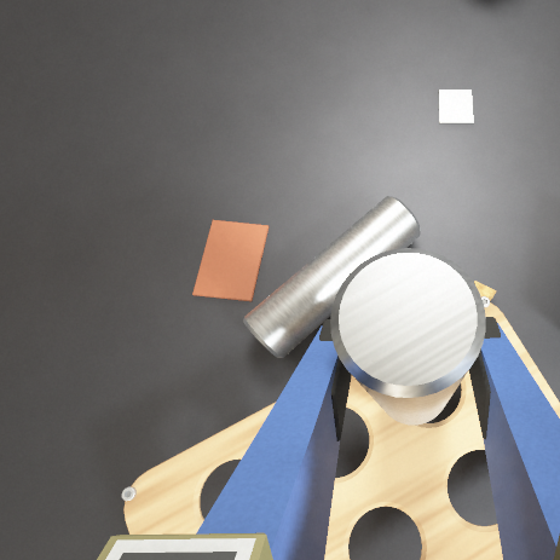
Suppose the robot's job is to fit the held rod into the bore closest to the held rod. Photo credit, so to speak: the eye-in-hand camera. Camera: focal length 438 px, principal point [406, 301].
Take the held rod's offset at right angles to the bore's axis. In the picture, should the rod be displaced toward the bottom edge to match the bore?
No
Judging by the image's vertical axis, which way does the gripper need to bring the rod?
Up
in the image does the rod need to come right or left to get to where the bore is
right
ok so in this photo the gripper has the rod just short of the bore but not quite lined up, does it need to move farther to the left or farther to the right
farther to the right
